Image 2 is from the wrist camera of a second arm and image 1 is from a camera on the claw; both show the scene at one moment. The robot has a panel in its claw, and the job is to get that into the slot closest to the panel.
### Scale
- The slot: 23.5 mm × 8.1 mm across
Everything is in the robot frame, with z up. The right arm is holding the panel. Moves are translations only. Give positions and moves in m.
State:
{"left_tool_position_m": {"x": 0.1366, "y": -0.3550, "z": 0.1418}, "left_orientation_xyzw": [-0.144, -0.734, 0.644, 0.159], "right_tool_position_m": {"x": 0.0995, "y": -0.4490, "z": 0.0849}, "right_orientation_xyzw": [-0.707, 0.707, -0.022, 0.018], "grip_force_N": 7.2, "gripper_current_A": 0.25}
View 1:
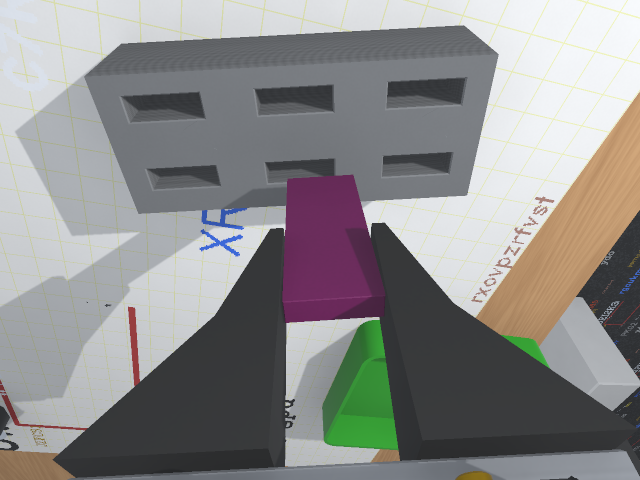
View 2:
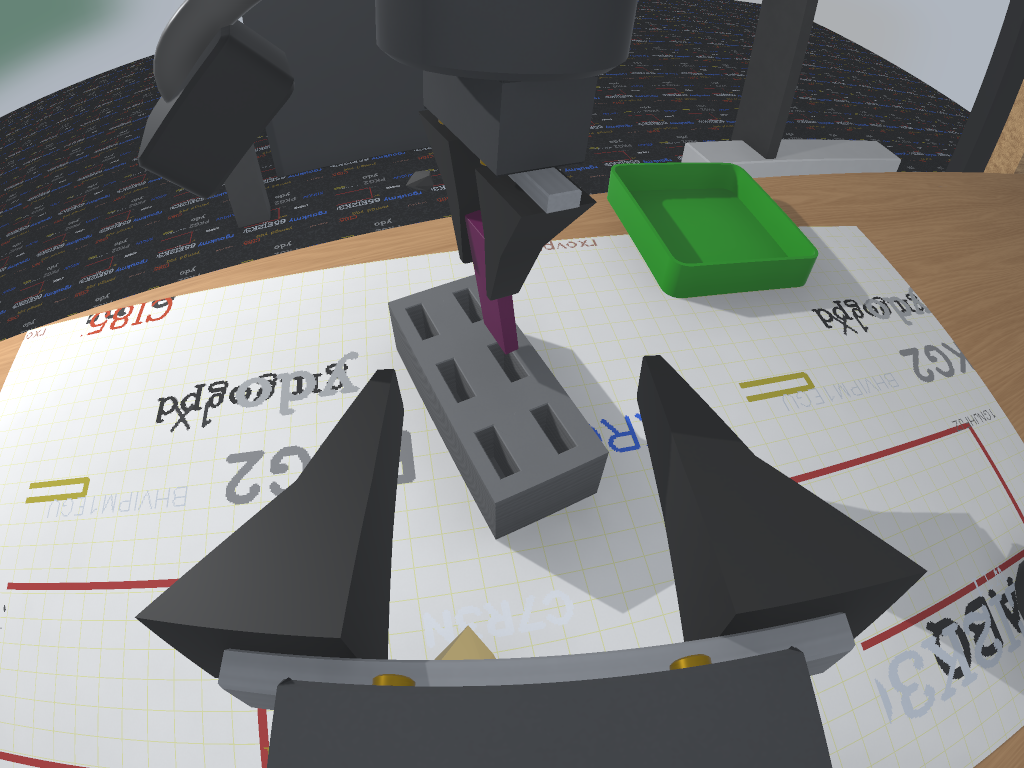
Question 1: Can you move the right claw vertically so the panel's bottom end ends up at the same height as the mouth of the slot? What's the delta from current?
{"x": 0.0000, "y": 0.0000, "z": -0.0091}
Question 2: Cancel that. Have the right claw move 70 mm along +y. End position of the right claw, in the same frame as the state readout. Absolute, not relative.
{"x": 0.0995, "y": -0.3790, "z": 0.0849}
